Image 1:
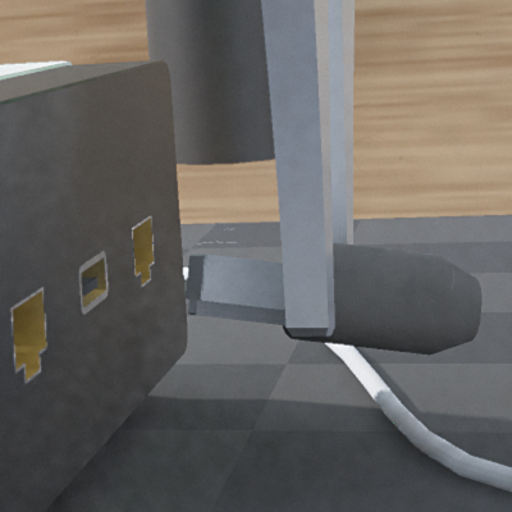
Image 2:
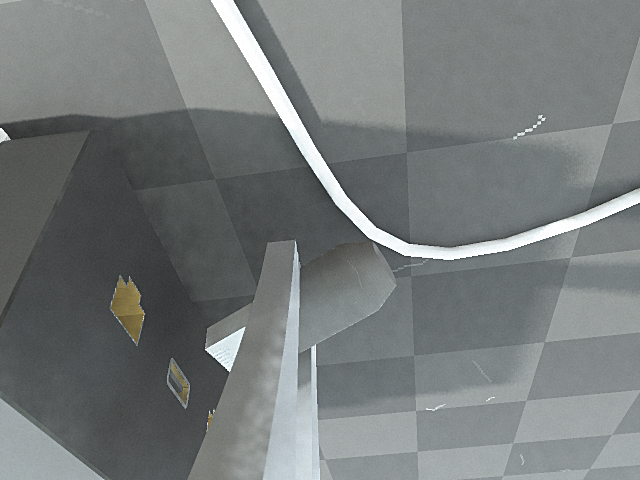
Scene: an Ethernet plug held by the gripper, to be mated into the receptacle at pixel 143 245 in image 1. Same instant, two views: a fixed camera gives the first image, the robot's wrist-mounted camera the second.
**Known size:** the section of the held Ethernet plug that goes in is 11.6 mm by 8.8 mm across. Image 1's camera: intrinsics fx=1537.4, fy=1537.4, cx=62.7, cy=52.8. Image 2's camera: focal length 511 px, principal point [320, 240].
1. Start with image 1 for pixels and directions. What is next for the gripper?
Tilt the Ethernet plug's tail end 8° toward the top of the picture and 24° nearer to the camera, pivoting on its leading end. Roll it 12° anticlockwise, as seen from its tail end. Move the Ethernet plug 4.8 mm toward the top of the picture and 20.1 mm further from the camera. Then guide it straight in.
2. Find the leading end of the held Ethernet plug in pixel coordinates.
[194, 276]
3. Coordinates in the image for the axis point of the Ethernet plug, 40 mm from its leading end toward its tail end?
[457, 307]
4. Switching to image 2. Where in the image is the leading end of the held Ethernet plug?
[221, 354]
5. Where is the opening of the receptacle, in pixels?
[128, 310]
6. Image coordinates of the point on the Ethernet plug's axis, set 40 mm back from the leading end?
[376, 266]
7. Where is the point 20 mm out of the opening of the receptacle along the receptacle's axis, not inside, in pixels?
[229, 300]
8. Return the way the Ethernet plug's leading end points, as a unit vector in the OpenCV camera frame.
[-0.84, 0.50, 0.20]
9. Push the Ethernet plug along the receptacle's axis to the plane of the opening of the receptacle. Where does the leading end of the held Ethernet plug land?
[166, 359]
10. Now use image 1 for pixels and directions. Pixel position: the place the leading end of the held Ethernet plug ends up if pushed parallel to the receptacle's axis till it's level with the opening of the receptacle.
[110, 278]
